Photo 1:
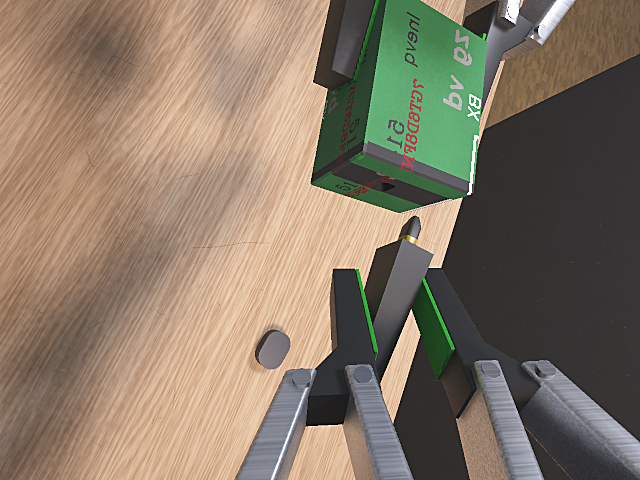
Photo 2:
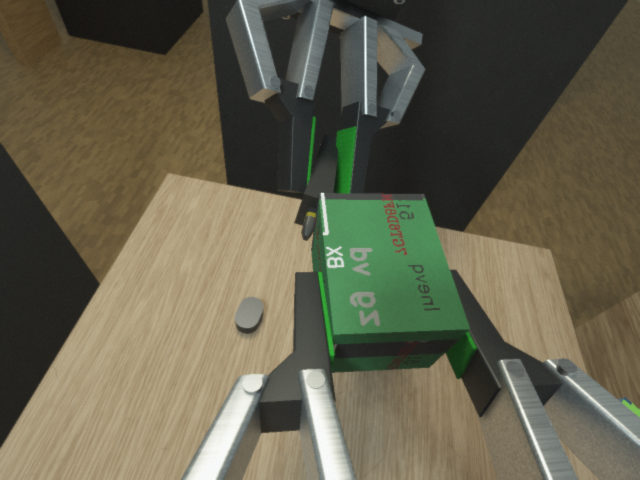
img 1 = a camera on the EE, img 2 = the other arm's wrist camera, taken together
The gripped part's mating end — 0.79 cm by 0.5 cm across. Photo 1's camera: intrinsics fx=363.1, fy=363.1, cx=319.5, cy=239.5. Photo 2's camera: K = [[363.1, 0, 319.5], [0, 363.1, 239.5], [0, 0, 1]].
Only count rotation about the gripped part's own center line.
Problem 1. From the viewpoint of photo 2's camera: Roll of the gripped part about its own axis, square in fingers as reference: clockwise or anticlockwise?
anticlockwise
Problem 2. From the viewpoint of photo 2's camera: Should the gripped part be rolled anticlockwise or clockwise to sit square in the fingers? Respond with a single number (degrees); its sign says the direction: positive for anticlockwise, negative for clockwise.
-12
